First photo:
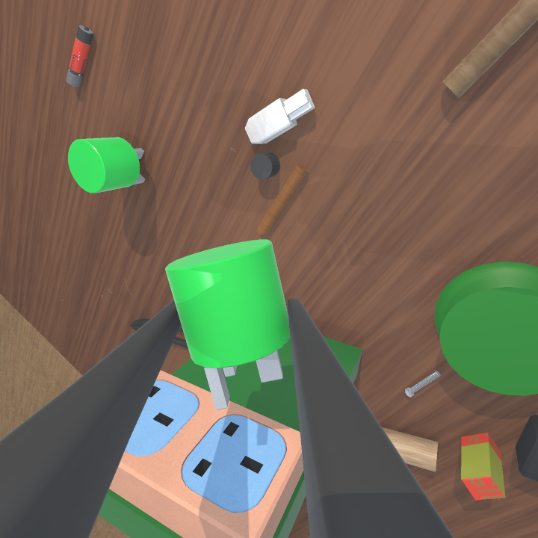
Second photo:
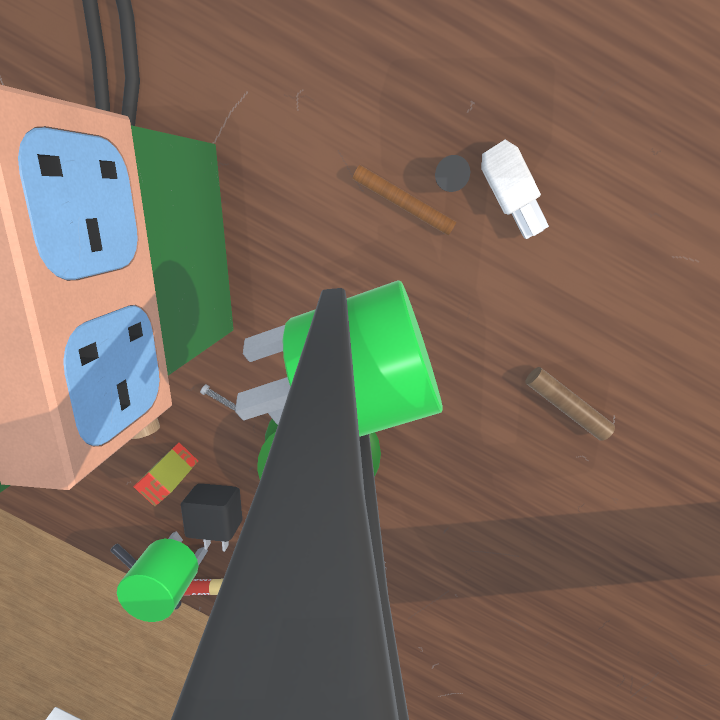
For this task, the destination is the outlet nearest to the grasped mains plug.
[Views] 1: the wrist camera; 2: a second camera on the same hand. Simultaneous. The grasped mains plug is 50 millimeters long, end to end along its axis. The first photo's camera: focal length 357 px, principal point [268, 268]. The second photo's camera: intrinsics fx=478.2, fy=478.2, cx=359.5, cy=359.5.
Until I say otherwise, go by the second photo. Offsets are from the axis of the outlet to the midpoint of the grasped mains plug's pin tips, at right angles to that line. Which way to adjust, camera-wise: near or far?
Near.
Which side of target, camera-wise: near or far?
Far.
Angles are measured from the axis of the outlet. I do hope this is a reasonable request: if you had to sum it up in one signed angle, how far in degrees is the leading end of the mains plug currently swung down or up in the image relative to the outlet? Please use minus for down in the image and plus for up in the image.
-20°
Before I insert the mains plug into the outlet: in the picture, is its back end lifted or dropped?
Lifted
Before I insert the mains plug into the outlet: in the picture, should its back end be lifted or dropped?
Dropped
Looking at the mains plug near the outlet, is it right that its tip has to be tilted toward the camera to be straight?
Yes
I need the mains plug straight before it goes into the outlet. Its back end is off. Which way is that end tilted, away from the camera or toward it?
Toward the camera.
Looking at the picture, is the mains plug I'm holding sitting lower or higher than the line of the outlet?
lower
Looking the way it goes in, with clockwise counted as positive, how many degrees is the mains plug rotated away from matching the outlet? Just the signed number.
-27
